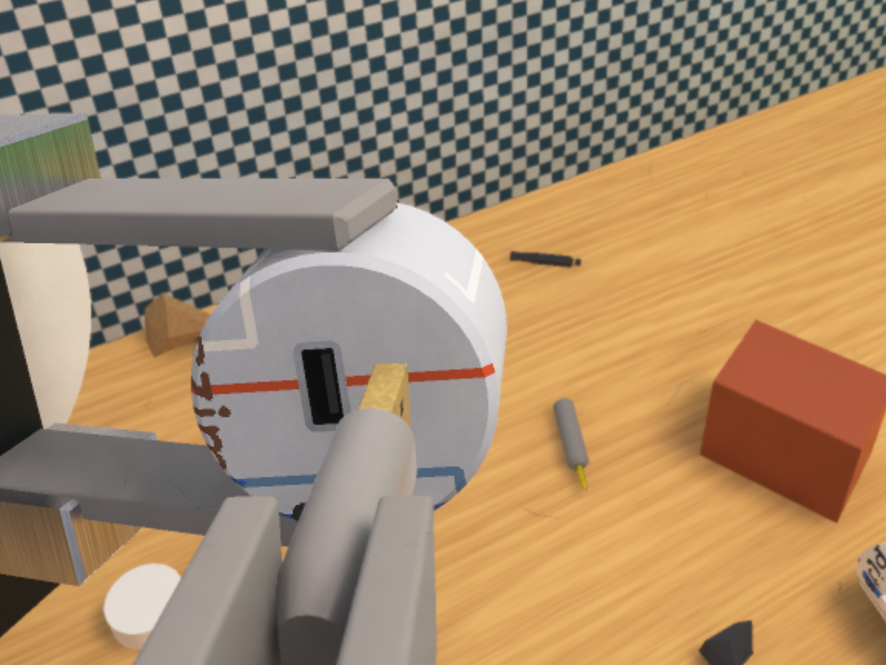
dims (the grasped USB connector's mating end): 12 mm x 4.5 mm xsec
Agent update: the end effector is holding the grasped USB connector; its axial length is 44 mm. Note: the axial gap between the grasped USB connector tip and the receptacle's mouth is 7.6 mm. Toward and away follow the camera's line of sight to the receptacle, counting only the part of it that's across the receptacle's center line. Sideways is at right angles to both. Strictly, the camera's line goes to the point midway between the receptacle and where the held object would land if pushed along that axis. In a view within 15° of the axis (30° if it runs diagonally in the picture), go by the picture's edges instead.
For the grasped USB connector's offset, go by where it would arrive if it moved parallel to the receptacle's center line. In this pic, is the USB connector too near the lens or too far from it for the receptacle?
Too near

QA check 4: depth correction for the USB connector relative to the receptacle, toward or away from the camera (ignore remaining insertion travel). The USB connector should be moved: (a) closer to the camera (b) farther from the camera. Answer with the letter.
b

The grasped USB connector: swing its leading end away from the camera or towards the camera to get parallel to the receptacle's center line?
away

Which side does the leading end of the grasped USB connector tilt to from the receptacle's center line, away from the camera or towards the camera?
towards

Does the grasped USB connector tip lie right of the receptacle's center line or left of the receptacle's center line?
right

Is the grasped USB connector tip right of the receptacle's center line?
yes

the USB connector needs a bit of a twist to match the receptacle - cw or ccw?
ccw

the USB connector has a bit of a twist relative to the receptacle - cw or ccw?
cw

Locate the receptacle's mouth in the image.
(323, 386)

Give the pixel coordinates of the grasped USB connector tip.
(393, 399)

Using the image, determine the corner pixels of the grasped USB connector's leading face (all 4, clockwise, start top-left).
(374, 362), (407, 362), (412, 436), (380, 435)

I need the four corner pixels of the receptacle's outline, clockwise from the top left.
(300, 349), (333, 347), (344, 423), (313, 425)

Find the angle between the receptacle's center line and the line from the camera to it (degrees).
30

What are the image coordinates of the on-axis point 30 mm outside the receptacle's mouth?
(266, 504)

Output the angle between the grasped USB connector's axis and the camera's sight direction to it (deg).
35

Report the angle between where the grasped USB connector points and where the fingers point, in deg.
11

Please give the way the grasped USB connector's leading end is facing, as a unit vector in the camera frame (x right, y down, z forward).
[0.07, -0.38, 0.92]

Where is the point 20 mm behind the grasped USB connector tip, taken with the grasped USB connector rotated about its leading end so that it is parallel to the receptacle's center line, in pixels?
(368, 479)

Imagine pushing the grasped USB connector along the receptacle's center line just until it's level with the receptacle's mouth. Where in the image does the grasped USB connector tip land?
(401, 374)
